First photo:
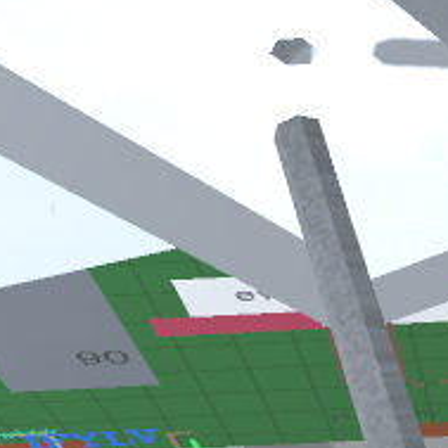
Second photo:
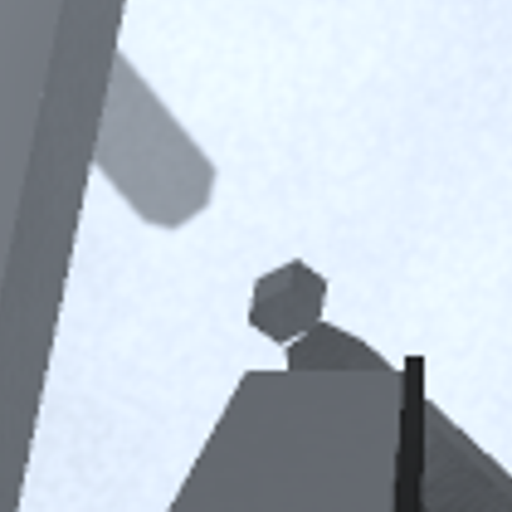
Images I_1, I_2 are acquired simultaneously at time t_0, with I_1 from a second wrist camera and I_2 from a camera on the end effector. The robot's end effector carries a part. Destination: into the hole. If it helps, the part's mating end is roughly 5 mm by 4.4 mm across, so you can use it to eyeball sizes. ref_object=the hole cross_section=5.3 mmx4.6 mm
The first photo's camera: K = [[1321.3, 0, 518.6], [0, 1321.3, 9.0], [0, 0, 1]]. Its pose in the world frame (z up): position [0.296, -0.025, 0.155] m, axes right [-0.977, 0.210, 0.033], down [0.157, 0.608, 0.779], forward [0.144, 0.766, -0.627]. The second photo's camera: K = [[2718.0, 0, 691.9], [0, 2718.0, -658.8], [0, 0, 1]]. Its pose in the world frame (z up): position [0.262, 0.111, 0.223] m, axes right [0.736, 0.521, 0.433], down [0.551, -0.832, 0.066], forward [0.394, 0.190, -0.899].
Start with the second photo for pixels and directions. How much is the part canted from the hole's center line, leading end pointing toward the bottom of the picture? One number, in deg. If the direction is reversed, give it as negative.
+16
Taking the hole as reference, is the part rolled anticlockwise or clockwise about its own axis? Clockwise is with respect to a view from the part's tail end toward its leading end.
anticlockwise
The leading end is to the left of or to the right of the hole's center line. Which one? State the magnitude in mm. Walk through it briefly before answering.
Leading end at (324, 366), hole at (288, 301)
Gap along the axis ≈ 10.0 mm
Pushed straight in, it lands at (273, 298)
Its miss has a component of 15.3 px to the left
Scale that way ≈ 16.38 px/mm
Offset = 15.3 / 16.38 = 0.9 mm
=> left, 0.9 mm
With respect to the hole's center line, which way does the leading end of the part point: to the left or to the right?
right
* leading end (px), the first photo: (295, 126)
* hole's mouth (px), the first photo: (294, 51)
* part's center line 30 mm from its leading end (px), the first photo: (380, 399)
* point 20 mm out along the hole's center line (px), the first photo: (279, 215)
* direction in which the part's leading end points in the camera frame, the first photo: [-0.35, -0.77, 0.53]
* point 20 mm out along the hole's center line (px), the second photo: (399, 444)
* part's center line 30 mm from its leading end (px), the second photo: (411, 459)
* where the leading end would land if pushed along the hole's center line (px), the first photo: (302, 49)
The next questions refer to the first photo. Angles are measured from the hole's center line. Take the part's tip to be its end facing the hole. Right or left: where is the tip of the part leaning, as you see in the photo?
left
